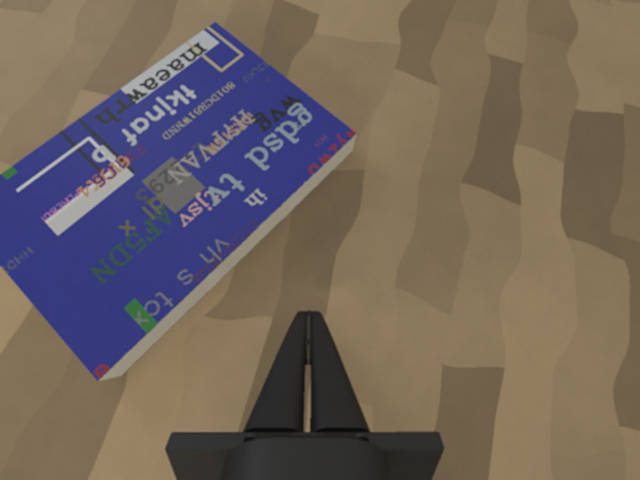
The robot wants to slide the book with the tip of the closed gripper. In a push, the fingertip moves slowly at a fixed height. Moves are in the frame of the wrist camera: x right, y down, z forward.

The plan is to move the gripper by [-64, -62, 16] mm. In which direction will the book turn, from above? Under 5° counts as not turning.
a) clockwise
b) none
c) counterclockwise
b

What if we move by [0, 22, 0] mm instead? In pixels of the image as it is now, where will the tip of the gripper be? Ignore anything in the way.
[309, 353]

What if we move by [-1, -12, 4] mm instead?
[308, 290]
